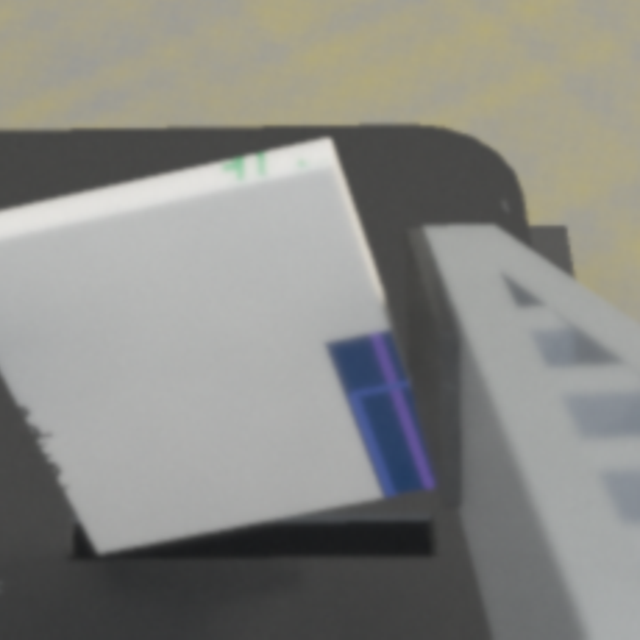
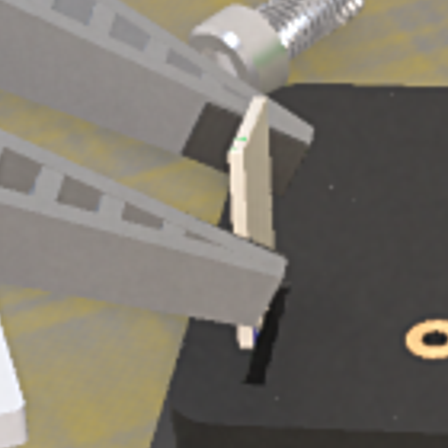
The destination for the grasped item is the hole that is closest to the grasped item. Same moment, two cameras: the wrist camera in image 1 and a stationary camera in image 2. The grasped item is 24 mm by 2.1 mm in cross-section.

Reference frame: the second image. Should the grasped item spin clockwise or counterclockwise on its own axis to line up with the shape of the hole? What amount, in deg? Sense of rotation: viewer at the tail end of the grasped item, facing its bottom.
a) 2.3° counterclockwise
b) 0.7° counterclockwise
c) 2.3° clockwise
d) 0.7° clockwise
c

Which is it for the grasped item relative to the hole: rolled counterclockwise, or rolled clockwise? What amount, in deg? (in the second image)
Counterclockwise, 2.3°

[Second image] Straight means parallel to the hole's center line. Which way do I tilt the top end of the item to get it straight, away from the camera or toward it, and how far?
Toward the camera, 14.1 degrees

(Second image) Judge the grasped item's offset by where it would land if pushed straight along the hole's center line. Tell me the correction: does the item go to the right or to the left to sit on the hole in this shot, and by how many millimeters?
To the right, 1.1 millimeters

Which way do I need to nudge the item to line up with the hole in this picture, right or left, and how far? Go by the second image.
Right, 1.1 mm

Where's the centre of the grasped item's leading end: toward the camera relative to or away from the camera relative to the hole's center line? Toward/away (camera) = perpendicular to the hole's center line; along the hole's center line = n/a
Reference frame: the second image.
Toward
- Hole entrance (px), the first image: (251, 536)
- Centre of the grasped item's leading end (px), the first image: (268, 508)
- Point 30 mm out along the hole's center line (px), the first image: (245, 240)
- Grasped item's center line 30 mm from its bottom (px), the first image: (140, 216)
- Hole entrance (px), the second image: (267, 332)
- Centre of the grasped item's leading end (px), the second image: (258, 315)
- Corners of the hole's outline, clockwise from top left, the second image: (271, 284), (289, 284), (262, 383), (244, 383)
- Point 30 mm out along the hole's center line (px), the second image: (251, 178)
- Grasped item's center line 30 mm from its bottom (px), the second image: (248, 136)
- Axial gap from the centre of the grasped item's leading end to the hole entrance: 4.4 mm
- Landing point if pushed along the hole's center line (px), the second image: (260, 337)
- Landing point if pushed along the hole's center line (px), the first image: (269, 547)
